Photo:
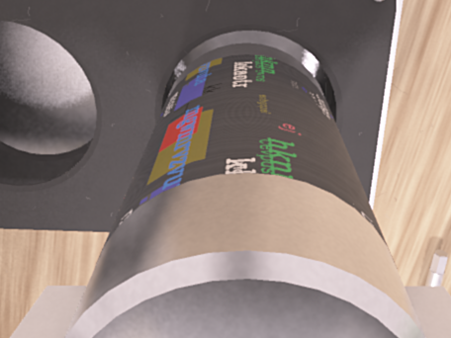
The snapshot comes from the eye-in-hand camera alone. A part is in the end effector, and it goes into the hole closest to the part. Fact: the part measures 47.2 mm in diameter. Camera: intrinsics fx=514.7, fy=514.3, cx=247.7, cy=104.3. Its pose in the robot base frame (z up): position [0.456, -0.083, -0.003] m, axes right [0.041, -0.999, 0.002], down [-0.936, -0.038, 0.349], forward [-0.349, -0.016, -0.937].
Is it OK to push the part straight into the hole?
Yes. It's lined up and straight, so guide it straight in.
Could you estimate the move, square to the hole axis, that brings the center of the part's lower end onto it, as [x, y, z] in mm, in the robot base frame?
[0.6, -0.8, 0.0]
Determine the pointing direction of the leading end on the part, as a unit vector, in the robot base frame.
[0.00, 0.00, -1.00]
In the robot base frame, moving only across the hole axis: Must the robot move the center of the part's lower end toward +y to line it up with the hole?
No
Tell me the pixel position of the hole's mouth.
[249, 117]
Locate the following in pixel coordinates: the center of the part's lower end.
[246, 119]
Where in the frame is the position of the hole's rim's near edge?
[248, 31]
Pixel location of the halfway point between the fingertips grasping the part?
[245, 313]
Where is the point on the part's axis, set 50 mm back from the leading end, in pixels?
[246, 212]
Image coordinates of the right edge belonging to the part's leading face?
[319, 119]
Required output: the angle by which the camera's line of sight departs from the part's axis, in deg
22°
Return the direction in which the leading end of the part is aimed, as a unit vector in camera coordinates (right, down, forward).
[0.00, -0.35, 0.94]
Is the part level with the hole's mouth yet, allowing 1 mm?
Yes
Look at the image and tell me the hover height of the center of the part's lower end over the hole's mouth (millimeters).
0 mm
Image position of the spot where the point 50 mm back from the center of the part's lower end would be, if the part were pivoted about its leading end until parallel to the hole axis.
[246, 212]
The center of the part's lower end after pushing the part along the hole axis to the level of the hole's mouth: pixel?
[246, 119]
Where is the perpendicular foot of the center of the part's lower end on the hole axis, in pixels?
[249, 118]
